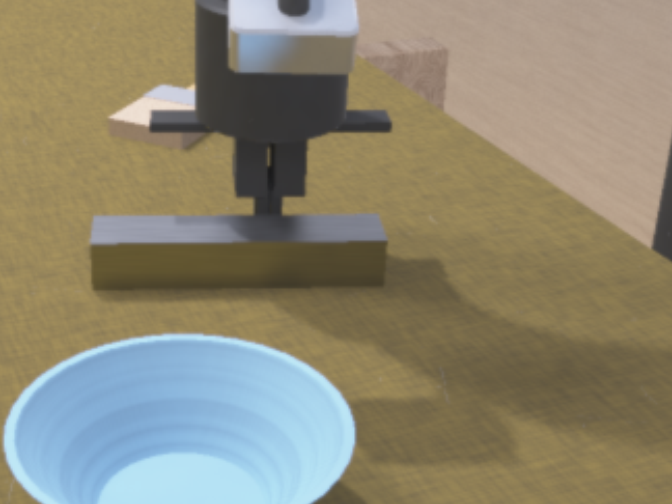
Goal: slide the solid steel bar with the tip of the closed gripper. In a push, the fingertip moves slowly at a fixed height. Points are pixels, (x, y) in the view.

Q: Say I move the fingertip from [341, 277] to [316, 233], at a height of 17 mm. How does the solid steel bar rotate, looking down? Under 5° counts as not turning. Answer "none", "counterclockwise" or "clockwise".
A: counterclockwise
